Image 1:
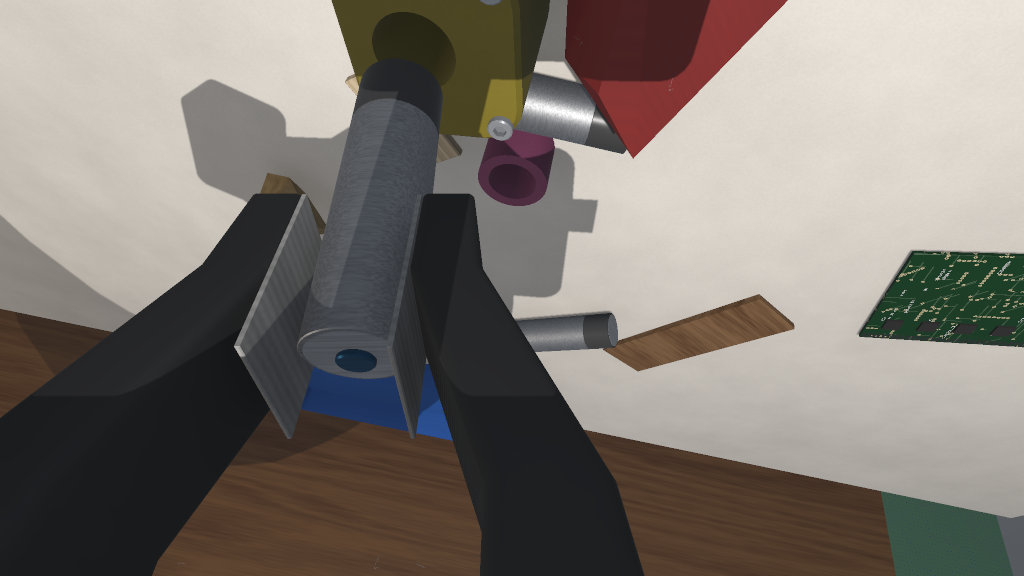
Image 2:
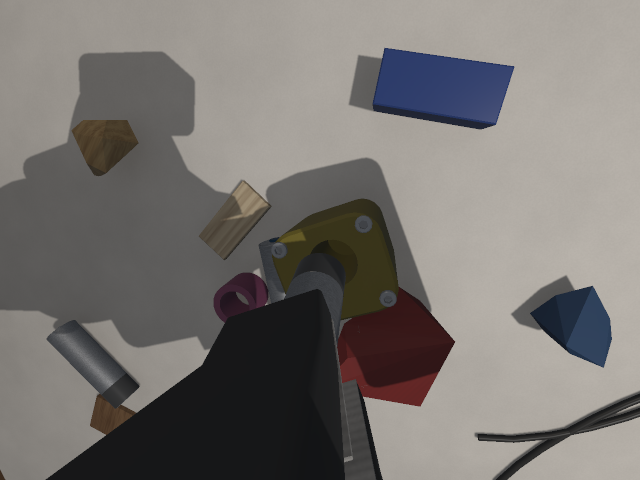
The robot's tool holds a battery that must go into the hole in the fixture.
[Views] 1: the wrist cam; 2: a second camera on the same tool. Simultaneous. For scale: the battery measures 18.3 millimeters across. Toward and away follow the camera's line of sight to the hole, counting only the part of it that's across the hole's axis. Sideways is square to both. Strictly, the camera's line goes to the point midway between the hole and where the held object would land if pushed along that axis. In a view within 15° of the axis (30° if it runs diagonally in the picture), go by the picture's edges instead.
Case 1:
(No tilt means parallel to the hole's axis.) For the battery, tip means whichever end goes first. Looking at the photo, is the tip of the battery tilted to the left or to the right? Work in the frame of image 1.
To the left.
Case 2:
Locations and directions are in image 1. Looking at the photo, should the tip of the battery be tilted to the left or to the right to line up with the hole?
To the right.
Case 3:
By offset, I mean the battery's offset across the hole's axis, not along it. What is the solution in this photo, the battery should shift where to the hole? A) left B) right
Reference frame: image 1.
A
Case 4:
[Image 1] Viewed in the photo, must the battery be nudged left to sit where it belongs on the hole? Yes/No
Yes
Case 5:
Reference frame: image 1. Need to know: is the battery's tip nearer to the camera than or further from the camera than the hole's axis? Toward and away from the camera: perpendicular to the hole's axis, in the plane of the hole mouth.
further
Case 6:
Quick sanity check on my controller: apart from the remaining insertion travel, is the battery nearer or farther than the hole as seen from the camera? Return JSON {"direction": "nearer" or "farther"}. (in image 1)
{"direction": "farther"}
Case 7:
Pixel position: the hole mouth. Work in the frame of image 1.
x=414, y=53
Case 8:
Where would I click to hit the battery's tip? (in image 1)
x=402, y=93
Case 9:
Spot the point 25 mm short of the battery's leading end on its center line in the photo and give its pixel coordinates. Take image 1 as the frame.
x=388, y=174
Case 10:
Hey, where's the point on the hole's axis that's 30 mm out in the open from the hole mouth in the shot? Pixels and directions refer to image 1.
x=372, y=141
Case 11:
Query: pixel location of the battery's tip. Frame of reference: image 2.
x=320, y=274
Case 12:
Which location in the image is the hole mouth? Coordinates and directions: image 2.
x=332, y=263
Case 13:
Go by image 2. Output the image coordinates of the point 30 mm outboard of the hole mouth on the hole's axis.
x=318, y=294
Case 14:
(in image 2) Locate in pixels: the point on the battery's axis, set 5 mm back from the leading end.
x=319, y=281
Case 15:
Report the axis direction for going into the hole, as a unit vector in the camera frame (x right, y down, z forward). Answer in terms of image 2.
[0.19, -0.24, 0.95]
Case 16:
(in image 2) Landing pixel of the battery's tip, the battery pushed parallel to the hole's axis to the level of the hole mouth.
x=326, y=265
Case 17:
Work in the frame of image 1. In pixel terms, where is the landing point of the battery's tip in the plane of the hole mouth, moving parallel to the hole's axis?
x=415, y=64
